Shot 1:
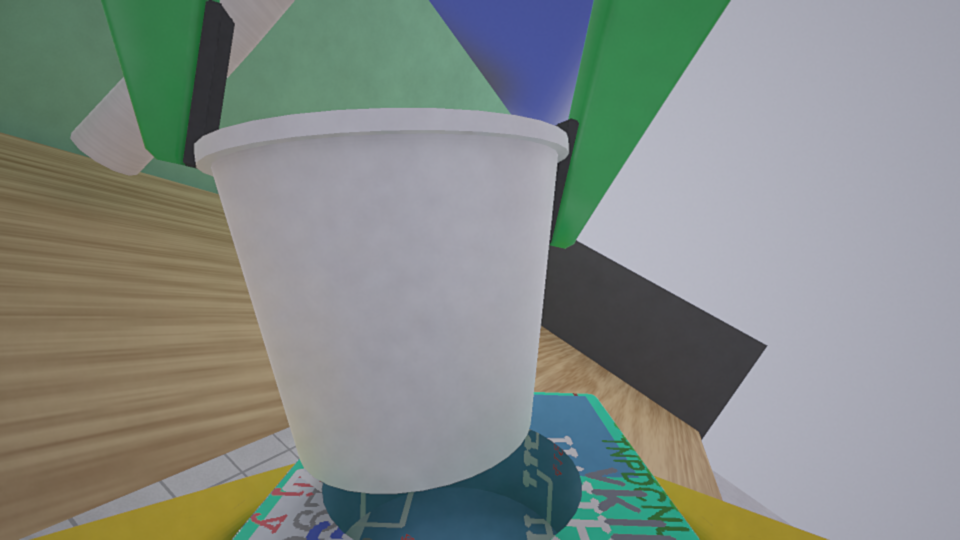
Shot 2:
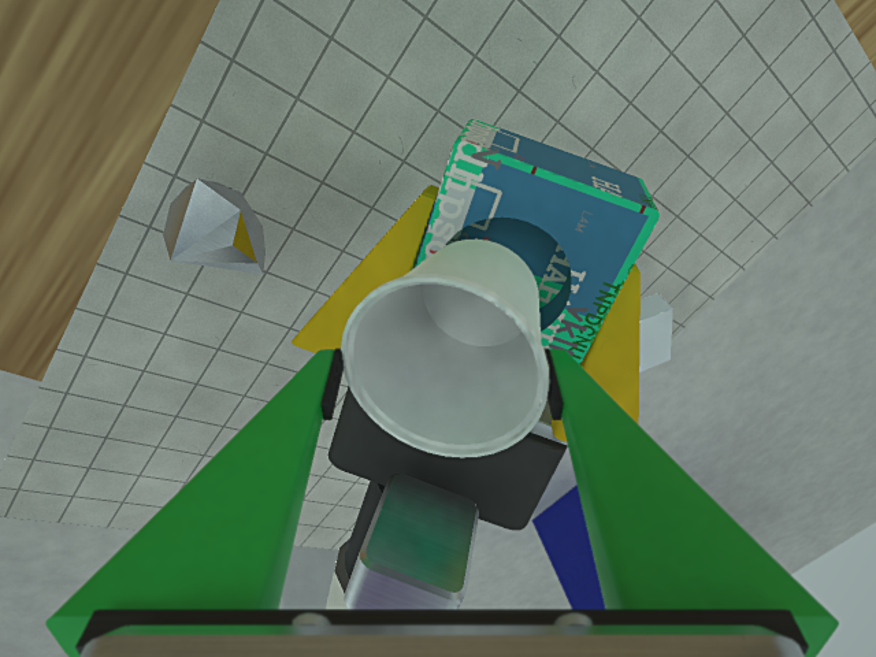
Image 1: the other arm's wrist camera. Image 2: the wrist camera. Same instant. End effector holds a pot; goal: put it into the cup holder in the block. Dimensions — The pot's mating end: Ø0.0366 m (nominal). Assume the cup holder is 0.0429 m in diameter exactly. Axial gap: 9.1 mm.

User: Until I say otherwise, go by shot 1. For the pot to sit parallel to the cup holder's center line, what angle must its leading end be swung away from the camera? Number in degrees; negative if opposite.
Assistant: -2
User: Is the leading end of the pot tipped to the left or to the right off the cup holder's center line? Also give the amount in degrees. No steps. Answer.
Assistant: 6 degrees right
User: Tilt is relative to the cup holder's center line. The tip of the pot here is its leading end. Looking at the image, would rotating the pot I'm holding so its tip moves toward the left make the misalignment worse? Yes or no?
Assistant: No
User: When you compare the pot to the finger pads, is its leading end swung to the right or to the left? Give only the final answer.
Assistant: Right
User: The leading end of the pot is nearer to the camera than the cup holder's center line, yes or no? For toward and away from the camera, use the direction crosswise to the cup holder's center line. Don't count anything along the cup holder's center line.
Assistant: Yes
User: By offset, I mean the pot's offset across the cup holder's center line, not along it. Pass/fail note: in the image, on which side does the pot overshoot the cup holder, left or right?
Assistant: Left
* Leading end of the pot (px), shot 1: [419, 421]
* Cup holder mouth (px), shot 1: [454, 467]
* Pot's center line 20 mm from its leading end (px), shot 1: [408, 301]
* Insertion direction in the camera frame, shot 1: [-0.03, 1.00, 0.08]
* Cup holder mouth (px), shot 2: [502, 282]
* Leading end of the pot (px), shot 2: [478, 295]
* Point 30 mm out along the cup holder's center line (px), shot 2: [493, 330]
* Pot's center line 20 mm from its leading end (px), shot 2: [462, 328]
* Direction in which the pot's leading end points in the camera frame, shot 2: [0.27, -0.48, 0.84]
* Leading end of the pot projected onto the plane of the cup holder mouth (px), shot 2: [481, 282]
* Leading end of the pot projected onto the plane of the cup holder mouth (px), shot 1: [417, 474]
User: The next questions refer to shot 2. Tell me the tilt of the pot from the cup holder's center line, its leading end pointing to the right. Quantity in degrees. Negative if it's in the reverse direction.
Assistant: 6
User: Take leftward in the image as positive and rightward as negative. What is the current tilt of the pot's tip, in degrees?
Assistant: -6°
